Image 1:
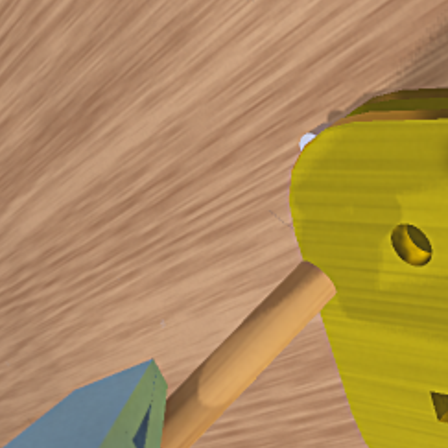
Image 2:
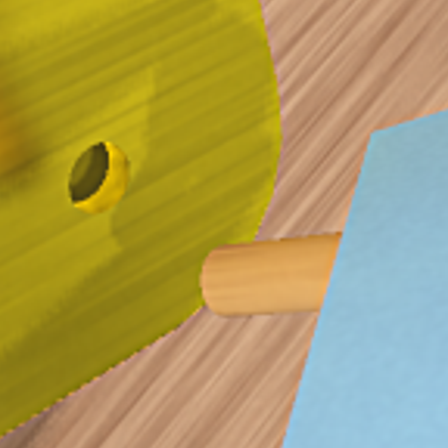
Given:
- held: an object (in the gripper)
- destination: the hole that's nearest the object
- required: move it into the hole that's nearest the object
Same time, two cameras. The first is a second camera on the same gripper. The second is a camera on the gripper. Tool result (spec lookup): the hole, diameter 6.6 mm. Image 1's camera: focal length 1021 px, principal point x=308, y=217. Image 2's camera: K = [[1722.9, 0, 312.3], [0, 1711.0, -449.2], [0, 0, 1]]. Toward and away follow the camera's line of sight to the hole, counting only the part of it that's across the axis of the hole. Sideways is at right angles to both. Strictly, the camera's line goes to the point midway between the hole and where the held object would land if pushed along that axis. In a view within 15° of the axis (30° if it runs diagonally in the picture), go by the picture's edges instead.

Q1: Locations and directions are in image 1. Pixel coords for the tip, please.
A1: x=318, y=278
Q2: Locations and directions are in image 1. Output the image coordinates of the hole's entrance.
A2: x=411, y=245
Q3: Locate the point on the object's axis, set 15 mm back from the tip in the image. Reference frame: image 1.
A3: x=234, y=364
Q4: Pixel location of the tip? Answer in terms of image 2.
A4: x=226, y=280
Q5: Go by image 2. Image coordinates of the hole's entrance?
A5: x=99, y=178
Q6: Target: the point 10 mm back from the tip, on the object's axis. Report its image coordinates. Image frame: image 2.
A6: x=306, y=273
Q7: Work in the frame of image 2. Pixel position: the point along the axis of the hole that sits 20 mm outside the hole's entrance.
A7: x=221, y=240
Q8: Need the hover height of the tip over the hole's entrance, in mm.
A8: 17.9
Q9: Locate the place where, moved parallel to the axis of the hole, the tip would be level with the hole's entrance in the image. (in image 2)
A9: x=118, y=222
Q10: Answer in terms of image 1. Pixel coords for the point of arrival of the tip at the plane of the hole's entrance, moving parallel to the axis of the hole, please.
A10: x=397, y=212
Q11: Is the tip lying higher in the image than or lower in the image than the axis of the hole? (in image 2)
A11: lower
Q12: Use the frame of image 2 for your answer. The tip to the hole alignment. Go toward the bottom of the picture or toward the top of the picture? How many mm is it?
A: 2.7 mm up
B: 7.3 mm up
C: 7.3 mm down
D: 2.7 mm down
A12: A
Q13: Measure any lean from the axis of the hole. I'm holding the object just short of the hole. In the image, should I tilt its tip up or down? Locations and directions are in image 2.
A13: Up
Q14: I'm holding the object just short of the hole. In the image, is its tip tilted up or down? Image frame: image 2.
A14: Down
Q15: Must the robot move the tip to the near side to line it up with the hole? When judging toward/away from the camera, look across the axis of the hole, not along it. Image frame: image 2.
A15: yes
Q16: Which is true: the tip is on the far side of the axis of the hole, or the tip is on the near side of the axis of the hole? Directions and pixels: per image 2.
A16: far side
